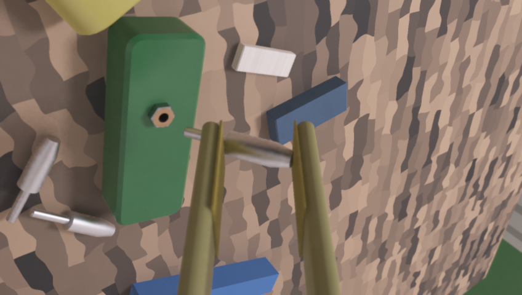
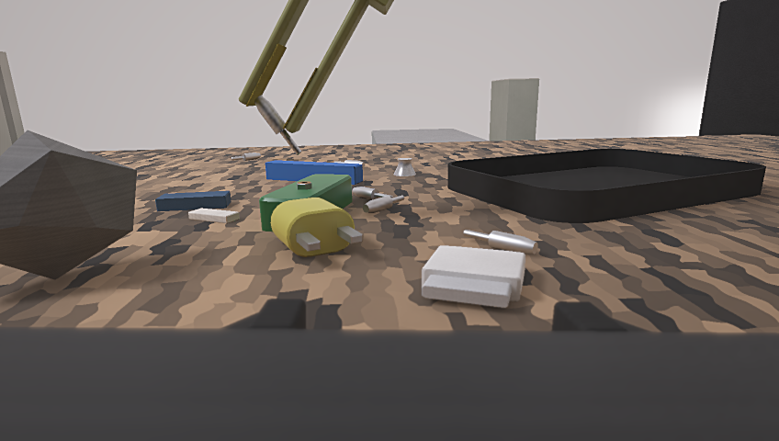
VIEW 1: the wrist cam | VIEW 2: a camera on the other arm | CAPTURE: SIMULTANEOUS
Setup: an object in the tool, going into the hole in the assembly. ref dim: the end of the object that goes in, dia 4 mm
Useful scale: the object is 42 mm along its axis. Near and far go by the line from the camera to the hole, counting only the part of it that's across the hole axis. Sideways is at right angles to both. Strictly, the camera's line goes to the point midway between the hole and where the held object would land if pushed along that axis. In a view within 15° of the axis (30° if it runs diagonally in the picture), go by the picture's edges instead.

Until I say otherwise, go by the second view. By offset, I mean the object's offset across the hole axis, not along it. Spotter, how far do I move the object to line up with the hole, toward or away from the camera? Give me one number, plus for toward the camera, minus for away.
-5 mm
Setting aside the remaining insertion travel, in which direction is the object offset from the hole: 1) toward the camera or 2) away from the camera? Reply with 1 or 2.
1
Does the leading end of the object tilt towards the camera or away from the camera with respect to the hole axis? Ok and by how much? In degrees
7° towards
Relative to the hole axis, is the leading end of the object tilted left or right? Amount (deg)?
33° right
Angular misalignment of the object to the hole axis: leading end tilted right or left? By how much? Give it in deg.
33° right
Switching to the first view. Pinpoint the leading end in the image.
x=185, y=131
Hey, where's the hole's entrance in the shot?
x=163, y=117
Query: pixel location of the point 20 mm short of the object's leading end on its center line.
x=234, y=144
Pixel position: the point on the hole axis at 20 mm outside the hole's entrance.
x=185, y=143
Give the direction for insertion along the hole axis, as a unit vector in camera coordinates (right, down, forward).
[-0.54, -0.52, 0.66]
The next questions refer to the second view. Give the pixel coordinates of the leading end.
x=299, y=153
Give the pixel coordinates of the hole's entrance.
x=304, y=182
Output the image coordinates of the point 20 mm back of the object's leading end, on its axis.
x=280, y=127
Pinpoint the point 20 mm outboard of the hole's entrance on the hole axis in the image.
x=301, y=152
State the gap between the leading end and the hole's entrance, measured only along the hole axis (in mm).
20
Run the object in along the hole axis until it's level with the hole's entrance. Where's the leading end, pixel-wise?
x=301, y=184
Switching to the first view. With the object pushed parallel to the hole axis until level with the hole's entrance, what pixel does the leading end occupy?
x=163, y=106
